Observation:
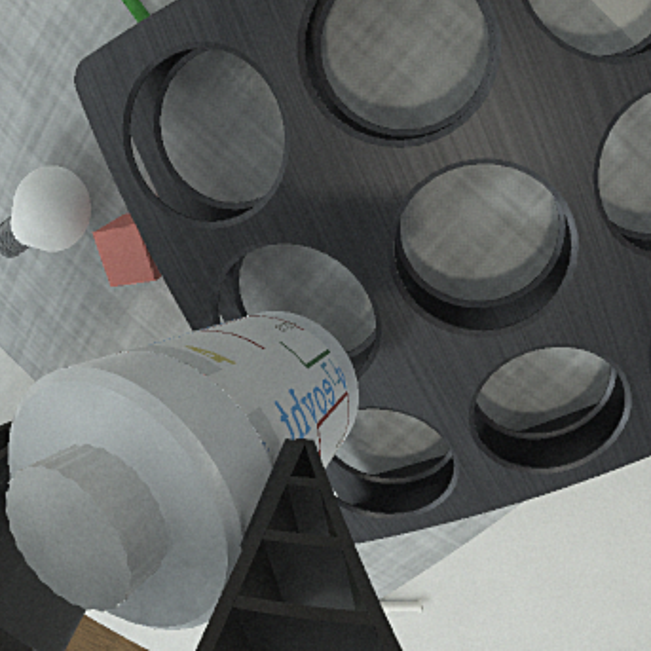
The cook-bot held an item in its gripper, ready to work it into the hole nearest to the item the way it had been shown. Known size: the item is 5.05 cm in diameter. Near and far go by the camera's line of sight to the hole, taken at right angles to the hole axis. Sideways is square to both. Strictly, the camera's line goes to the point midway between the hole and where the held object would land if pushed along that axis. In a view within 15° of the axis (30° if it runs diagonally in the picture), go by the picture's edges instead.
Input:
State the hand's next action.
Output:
Swing the item's tail end 11.8° right and 16.6° to the far side, pivoting on its leading end. Shift the item 6.5 mm left and 9.8 mm to the near side. Then guide it straight in.
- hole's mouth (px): [293, 323]
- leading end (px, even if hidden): [283, 388]
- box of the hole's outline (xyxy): [216, 245, 375, 391]
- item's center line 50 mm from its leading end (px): [216, 435]
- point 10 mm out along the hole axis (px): [286, 337]
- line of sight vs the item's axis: 24.1°
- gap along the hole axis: 22.9 mm
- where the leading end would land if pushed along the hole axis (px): [299, 352]
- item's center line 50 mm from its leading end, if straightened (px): [235, 496]
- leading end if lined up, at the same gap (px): [275, 357]
